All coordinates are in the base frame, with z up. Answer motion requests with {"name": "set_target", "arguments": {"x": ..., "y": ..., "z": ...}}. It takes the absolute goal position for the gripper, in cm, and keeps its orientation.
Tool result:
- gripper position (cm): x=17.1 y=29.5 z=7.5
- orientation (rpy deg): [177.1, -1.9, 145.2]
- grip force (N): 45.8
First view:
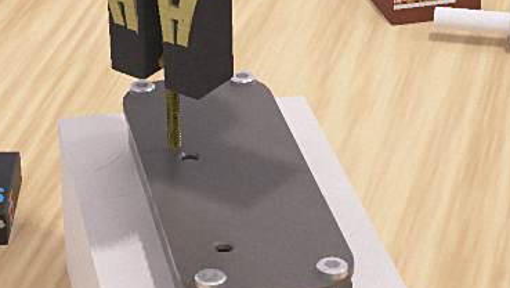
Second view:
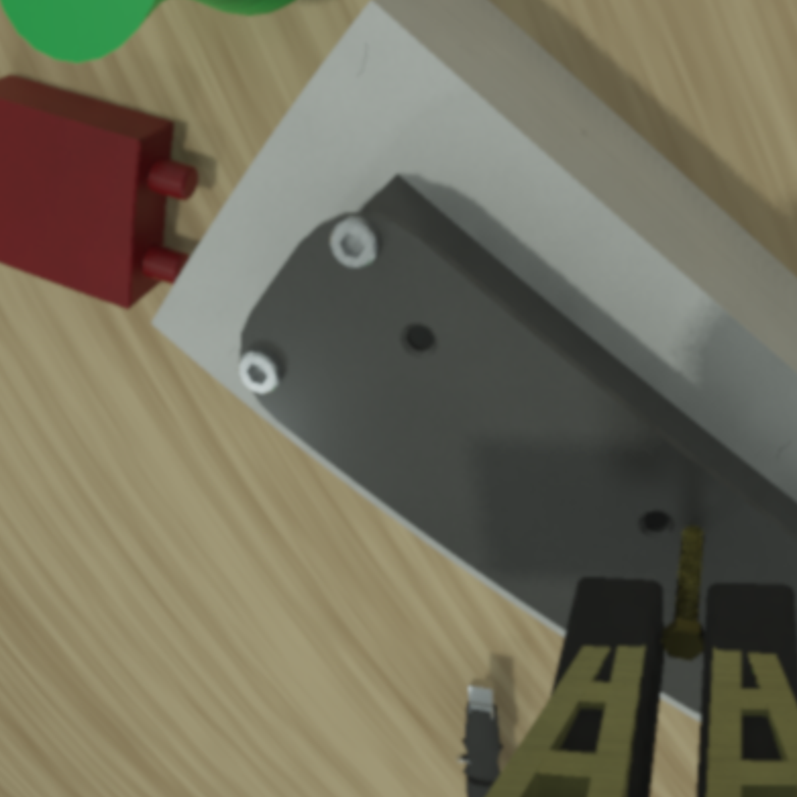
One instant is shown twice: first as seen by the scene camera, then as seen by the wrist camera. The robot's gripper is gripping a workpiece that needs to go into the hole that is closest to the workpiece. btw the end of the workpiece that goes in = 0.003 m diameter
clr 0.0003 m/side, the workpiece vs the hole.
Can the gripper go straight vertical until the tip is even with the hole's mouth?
{"name": "set_target", "arguments": {"x": 17.1, "y": 29.5, "z": 7.4}}
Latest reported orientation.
[177.1, -1.9, 145.2]
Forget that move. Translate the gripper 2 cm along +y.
{"name": "set_target", "arguments": {"x": 17.1, "y": 31.5, "z": 7.5}}
